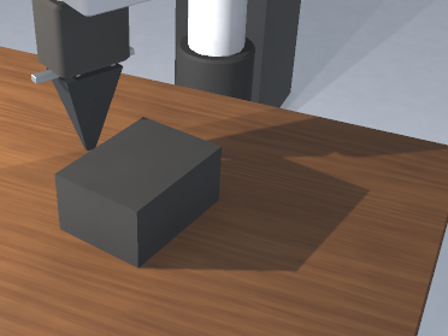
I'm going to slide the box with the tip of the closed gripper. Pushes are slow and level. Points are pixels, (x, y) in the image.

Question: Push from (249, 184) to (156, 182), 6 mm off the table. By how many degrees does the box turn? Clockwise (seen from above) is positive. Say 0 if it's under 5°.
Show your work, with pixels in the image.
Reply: In the image, it goes mostly left.
The center of mass is at (141, 187). Projected to the push's height, it's at (141, 208).
The push's line passes above the center of mass.
Pushing left, above the center of mass, turns it counterclockwise.
Answer: -22
